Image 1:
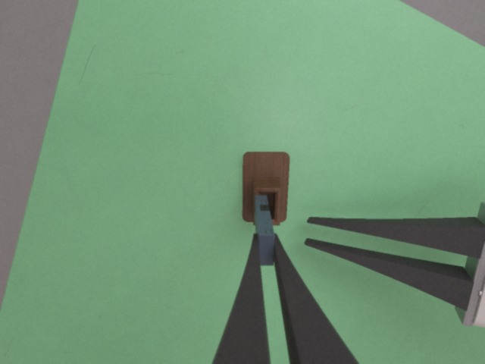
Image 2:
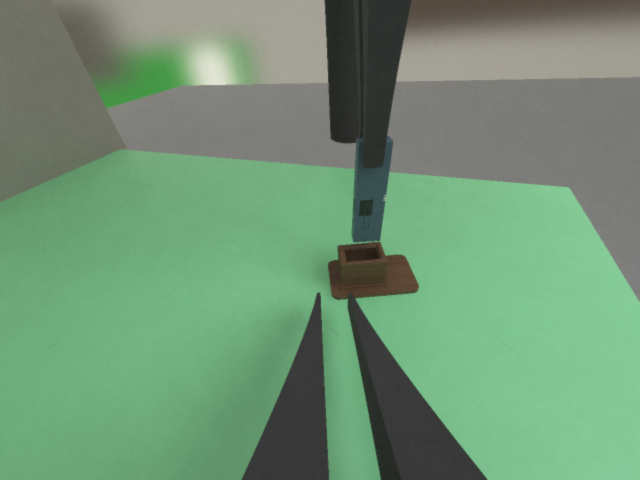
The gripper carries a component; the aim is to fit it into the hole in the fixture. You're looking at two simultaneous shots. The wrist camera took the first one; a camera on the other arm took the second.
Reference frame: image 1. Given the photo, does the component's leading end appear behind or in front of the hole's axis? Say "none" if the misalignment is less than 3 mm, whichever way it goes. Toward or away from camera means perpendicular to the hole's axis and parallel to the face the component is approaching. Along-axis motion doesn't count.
In front
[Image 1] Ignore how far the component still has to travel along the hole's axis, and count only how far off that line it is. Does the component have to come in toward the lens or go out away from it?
out
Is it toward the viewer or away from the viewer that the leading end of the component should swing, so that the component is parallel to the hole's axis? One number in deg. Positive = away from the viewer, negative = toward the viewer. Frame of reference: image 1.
-2.1
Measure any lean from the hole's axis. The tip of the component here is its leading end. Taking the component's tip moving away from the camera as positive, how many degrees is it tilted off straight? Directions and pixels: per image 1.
2.1°
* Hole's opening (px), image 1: (267, 207)
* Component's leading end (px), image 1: (260, 206)
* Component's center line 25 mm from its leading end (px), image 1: (262, 218)
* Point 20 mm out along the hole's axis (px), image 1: (269, 217)
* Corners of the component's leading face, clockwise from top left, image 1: (255, 195), (266, 195), (265, 218), (254, 218)
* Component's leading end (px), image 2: (365, 238)
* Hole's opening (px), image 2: (361, 252)
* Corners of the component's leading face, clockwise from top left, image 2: (351, 235), (377, 233), (380, 241), (353, 242)
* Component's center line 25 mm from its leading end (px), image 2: (368, 209)
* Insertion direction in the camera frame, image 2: [0.08, 0.77, 0.63]
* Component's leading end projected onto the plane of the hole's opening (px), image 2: (365, 246)
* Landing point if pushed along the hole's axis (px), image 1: (259, 202)
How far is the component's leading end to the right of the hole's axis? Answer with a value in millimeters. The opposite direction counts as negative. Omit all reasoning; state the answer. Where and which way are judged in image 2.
2.4
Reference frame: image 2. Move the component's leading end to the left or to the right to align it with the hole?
Left
